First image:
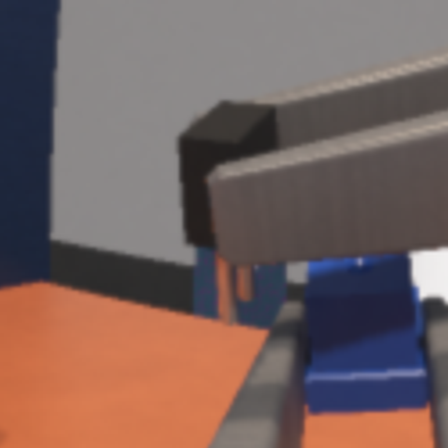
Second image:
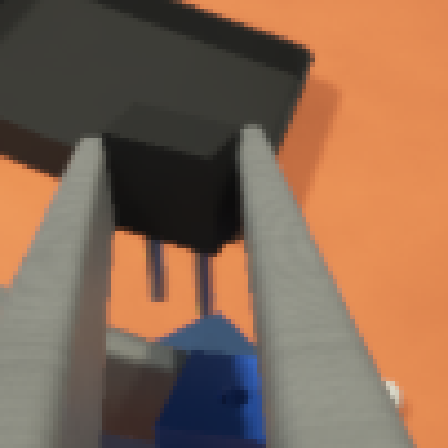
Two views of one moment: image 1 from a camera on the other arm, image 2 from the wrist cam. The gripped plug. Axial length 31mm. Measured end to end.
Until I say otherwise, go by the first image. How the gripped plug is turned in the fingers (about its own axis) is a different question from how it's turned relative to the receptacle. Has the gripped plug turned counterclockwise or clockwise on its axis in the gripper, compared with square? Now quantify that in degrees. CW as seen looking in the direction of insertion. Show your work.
Across its tip, its midline runs from (230, 306) to (248, 308)
Square in the fingers, that would run from (229, 308) to (248, 306)
So it's rolled about 29° clockwise
Answer: Clockwise, 29°
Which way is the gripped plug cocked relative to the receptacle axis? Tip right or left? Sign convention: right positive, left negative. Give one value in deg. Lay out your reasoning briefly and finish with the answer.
Tip at (239, 307)
30 mm back along its center line: (229, 126)
If it were straight, that would be at (214, 130)
The difference has a component of 15.0 px right
At about 6.92 px/mm, that's 15.0 / 6.92 = 2.2 mm
Its back end leans asin(2.2 / 30) = 4° that way, so its tip points left
Answer: -4
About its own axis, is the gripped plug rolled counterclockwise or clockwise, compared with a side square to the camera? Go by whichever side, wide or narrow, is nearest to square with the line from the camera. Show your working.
Across its tip, its midline runs from (230, 306) to (248, 308)
Square to the camera, that would run from (229, 308) to (248, 307)
So it's rolled about 21° clockwise
Answer: Clockwise
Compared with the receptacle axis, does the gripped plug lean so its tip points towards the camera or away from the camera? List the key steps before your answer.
Tip at (239, 307)
30 mm back along its center line: (229, 126)
If it were straight, that would be at (214, 130)
The difference has a component of 3.1 px away from the camera
At about 2.53 px/mm, that's 3.1 / 2.53 = 1.2 mm
Its back end leans asin(1.2 / 30) = 2° that way, so its tip points towards the camera
Answer: Towards
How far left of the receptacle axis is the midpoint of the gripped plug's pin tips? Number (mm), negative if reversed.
20.6
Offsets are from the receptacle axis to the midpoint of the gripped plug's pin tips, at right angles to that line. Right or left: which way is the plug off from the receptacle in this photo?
It's off to the left.
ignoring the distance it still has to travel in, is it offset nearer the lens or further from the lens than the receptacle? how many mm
nearer the lens, 14.6 mm
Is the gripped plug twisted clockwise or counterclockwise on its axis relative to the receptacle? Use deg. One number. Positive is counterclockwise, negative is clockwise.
-12
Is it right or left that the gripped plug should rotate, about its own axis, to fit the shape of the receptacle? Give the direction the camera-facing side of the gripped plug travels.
Right
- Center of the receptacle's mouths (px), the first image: (359, 254)
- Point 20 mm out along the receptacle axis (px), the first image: (351, 148)
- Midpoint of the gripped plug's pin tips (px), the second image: (182, 303)
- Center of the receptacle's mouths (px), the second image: (265, 397)
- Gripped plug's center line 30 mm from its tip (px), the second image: (171, 134)
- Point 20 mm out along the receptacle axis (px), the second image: (257, 276)
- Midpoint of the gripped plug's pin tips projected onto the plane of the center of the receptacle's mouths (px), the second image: (183, 308)
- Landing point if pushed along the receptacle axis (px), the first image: (239, 313)
